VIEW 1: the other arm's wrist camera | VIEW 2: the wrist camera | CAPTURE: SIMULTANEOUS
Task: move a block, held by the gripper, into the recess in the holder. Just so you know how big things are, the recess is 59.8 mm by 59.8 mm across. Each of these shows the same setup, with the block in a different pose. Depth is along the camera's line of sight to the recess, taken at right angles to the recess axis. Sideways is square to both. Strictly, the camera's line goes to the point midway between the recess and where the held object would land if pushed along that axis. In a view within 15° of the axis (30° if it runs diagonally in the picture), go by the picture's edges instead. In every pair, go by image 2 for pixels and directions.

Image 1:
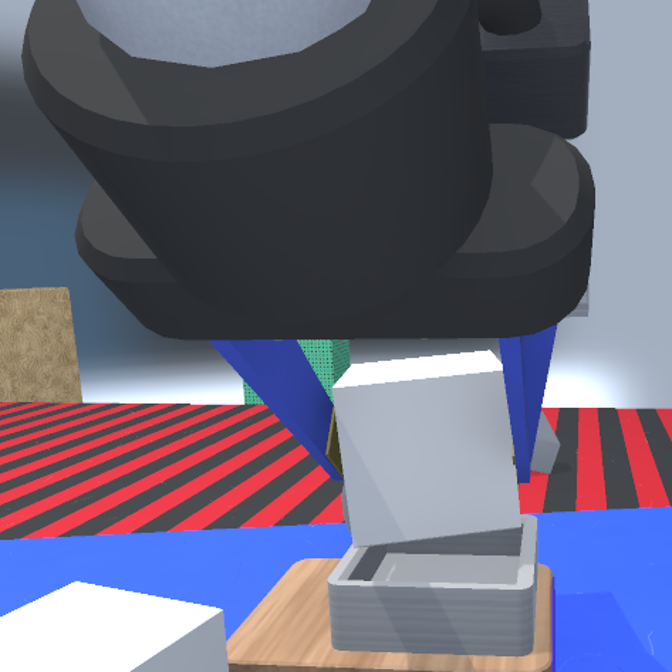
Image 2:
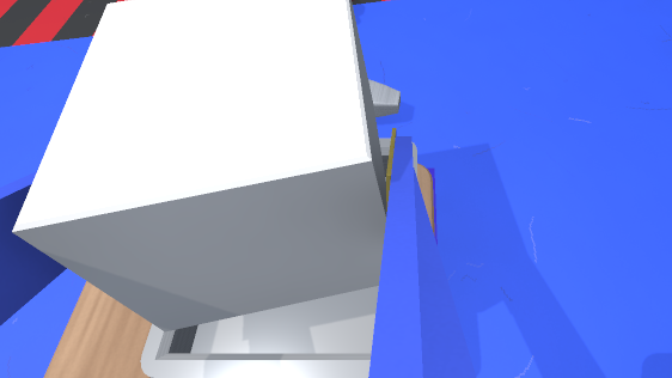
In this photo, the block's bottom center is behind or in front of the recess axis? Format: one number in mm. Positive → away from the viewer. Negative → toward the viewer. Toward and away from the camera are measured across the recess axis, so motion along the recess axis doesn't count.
6.9
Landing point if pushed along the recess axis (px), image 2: (293, 217)

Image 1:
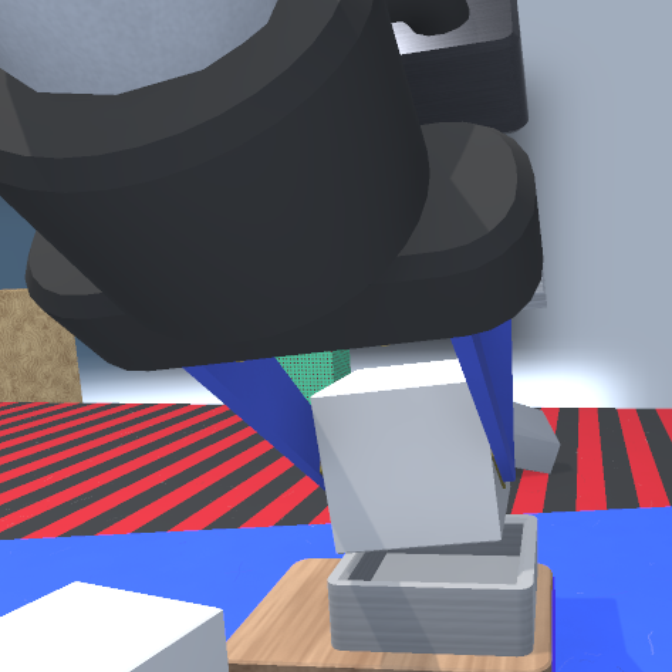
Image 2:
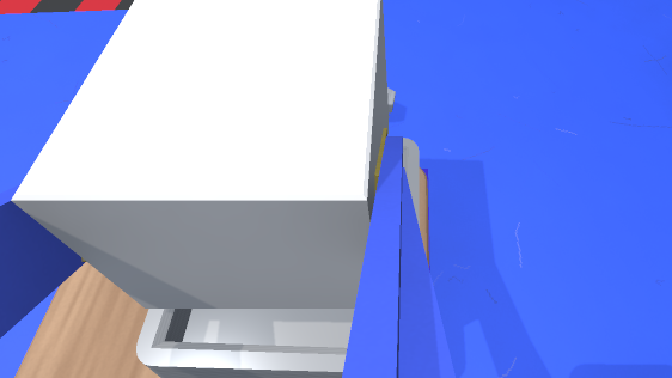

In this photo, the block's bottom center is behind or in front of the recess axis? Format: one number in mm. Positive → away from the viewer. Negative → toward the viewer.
6.2
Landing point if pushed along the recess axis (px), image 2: (287, 214)

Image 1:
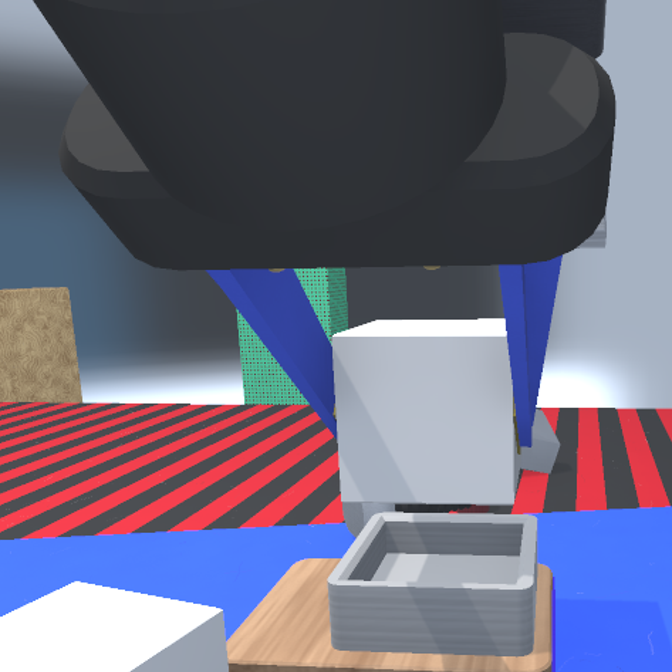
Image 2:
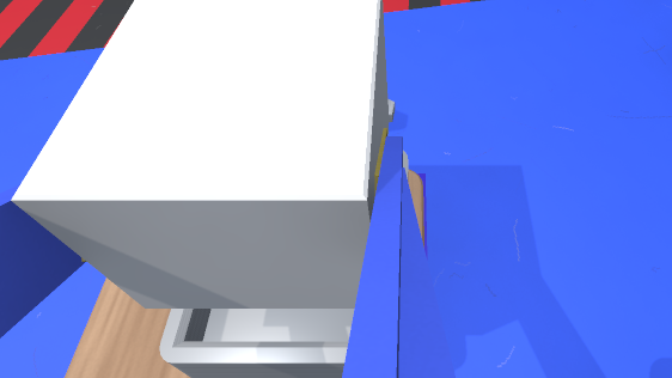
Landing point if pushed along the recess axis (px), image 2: (300, 238)

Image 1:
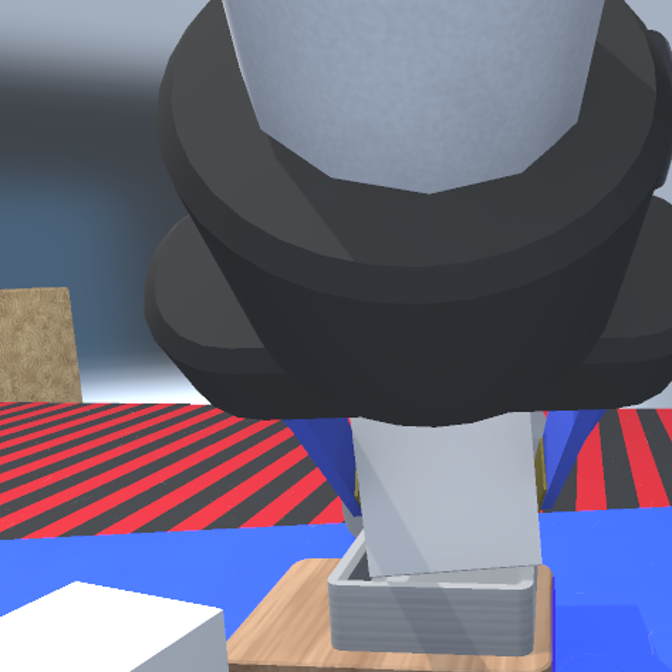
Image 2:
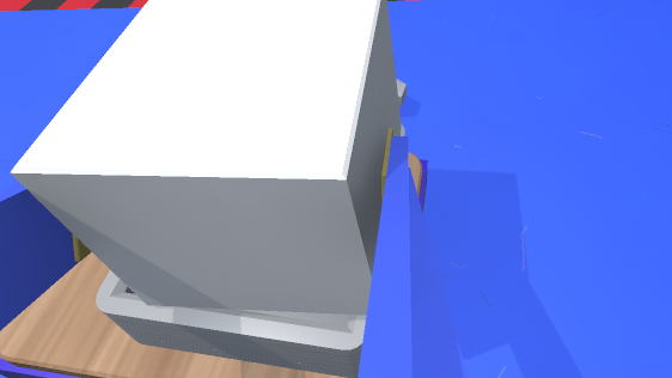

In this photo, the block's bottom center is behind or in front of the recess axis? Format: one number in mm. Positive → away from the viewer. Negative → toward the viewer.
-5.5
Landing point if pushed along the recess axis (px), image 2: (294, 209)

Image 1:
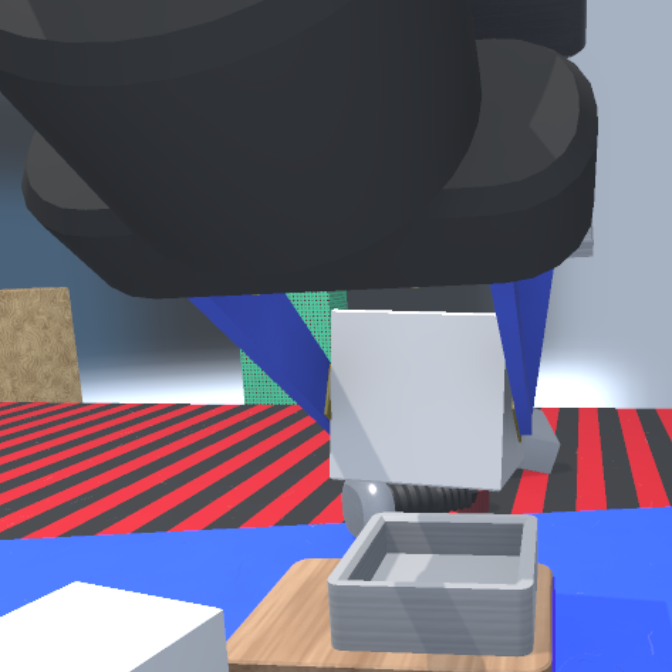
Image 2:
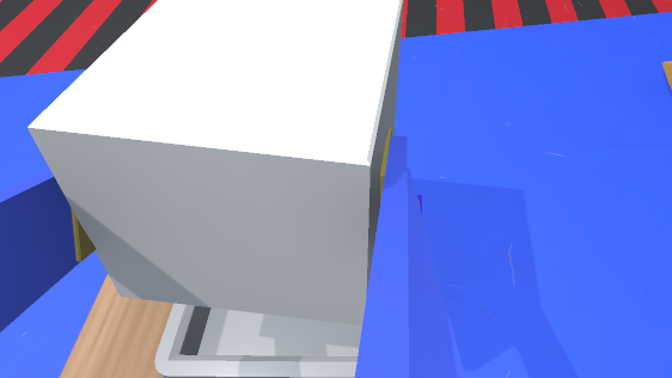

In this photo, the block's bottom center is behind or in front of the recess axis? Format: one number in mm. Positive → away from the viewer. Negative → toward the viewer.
-1.6
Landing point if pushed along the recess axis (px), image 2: (294, 259)
